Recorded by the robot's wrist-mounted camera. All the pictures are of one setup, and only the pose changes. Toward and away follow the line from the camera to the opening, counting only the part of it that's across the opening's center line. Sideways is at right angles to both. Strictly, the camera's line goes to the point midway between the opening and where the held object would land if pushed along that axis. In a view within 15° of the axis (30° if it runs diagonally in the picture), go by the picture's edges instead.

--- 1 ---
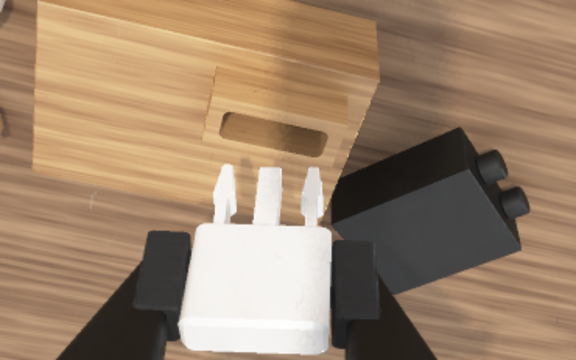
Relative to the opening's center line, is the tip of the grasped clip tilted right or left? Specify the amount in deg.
Right, 2 degrees
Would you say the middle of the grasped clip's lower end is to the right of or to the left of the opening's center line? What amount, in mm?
0 mm
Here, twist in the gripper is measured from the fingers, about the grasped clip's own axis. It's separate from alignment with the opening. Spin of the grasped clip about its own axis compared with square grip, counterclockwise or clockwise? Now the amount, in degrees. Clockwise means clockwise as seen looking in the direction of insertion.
Counterclockwise, 5 degrees
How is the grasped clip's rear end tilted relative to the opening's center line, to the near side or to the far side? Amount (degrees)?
0 degrees
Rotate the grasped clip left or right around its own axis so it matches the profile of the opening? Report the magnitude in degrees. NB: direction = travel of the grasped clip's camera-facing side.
Right, 15 degrees
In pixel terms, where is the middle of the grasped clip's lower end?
(271, 177)
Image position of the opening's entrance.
(273, 135)
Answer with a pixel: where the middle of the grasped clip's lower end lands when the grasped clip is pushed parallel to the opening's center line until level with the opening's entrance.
(274, 135)
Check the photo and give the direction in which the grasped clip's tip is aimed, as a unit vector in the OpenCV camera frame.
[0.04, -0.72, 0.69]
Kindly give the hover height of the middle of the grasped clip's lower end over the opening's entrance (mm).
13 mm

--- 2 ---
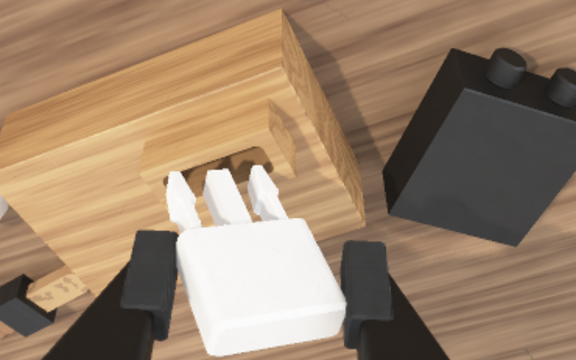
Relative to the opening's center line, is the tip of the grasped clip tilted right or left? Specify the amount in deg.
Left, 20 degrees
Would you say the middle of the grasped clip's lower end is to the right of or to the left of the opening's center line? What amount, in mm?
Left, 1 mm
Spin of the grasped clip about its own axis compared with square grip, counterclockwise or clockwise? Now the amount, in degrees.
Clockwise, 10 degrees
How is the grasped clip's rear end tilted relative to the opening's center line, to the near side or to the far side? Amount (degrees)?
0 degrees
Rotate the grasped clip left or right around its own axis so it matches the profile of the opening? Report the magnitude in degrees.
Left, 36 degrees
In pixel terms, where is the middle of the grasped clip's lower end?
(214, 180)
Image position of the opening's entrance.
(218, 174)
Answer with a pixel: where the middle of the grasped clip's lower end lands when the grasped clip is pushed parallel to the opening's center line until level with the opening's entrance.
(215, 168)
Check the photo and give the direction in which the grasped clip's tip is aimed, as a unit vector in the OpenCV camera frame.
[-0.37, -0.67, 0.64]
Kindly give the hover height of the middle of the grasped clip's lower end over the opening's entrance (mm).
4 mm

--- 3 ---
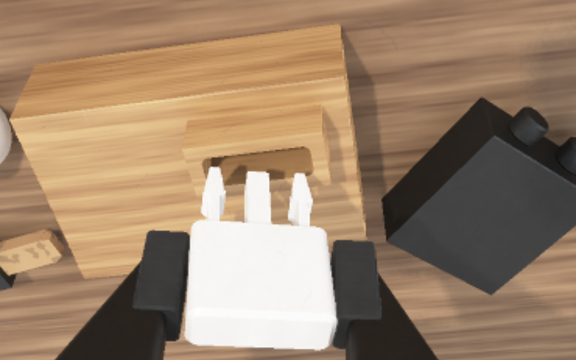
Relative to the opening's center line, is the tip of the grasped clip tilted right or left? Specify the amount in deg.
Left, 4 degrees
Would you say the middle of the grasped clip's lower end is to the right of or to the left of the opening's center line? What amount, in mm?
0 mm
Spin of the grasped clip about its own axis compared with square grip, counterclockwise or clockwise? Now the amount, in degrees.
Clockwise, 4 degrees
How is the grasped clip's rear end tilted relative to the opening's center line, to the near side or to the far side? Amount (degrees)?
0 degrees
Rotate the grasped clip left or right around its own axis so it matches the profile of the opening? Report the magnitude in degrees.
Left, 17 degrees
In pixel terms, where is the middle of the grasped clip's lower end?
(256, 182)
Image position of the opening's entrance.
(258, 167)
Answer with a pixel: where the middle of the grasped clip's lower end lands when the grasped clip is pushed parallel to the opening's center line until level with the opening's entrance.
(257, 166)
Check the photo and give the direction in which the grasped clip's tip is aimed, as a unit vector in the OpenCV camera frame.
[-0.07, -0.66, 0.75]
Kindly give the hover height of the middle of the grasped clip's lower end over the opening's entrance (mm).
5 mm

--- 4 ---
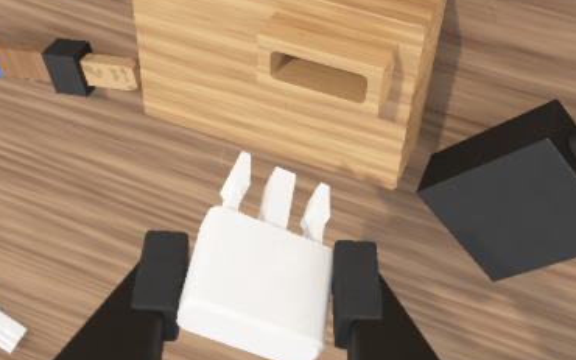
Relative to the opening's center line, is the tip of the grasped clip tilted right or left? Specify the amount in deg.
Left, 13 degrees
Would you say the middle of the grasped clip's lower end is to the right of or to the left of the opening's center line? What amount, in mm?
Right, 5 mm
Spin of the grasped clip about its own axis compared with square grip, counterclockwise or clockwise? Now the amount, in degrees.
Clockwise, 19 degrees
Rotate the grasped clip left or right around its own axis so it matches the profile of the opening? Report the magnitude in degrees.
Left, 20 degrees
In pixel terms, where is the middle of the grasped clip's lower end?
(280, 179)
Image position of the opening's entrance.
(317, 77)
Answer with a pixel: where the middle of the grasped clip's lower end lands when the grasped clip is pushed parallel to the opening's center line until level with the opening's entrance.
(327, 101)
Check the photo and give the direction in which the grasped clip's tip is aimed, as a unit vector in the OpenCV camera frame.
[0.11, -0.70, 0.71]
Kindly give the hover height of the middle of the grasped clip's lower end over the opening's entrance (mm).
29 mm

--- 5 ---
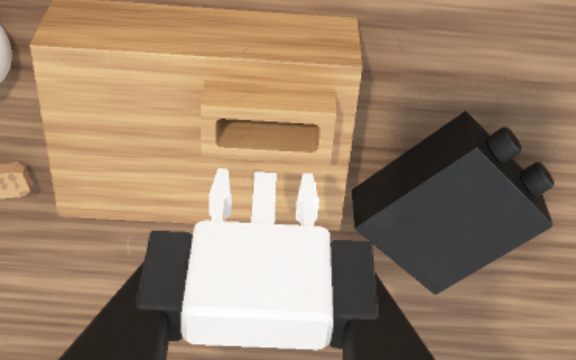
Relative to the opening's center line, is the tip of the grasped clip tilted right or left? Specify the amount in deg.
0 degrees
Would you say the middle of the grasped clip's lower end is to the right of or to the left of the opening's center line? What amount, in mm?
0 mm
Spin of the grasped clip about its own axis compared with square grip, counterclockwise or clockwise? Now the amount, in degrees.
0 degrees
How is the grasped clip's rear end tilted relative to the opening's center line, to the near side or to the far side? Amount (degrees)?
0 degrees
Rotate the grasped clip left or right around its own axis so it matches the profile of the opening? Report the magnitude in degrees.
0 degrees
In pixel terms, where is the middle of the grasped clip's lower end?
(264, 183)
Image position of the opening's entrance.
(267, 135)
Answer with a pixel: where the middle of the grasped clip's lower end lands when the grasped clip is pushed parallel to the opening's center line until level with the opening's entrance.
(267, 135)
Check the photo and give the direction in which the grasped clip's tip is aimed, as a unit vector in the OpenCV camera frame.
[-0.01, -0.65, 0.76]
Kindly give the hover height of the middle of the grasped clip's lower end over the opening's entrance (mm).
17 mm

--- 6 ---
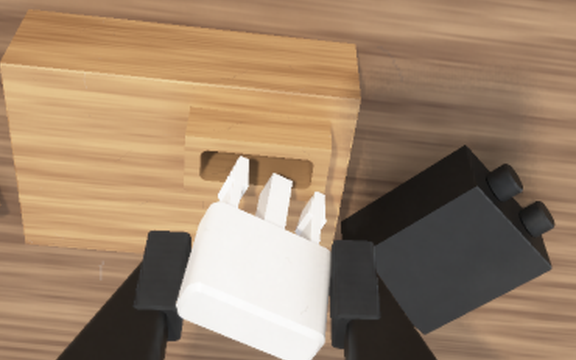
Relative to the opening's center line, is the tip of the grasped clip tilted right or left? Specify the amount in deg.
Right, 5 degrees
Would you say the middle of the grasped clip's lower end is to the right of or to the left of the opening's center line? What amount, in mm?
Right, 4 mm
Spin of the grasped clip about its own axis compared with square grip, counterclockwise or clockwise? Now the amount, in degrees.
Clockwise, 23 degrees
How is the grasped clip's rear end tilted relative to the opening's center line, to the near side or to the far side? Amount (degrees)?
Near side, 2 degrees
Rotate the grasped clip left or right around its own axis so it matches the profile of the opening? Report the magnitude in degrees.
Left, 20 degrees
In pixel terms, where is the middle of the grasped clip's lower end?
(276, 186)
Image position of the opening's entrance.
(256, 170)
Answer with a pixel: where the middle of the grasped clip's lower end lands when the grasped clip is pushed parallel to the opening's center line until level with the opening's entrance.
(276, 183)
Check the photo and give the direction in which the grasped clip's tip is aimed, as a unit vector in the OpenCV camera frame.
[0.08, -0.62, 0.78]
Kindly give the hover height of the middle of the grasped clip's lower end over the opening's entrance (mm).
1 mm
